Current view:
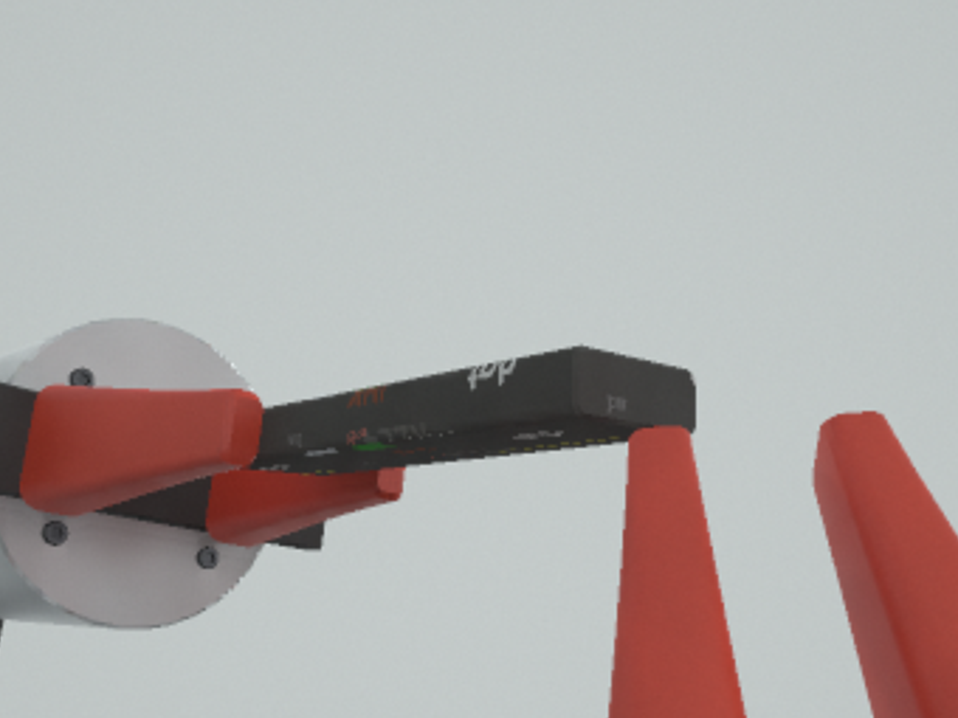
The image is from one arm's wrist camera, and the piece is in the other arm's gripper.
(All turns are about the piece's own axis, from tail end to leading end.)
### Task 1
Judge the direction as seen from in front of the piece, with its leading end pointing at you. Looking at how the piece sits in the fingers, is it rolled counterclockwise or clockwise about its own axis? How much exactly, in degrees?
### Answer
7 degrees counterclockwise
